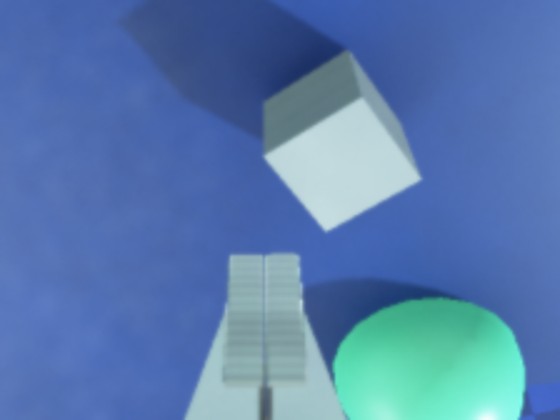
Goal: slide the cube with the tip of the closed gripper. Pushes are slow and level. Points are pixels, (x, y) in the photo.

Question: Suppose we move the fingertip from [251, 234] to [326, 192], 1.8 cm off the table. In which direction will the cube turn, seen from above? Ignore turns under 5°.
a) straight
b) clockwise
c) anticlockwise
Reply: c
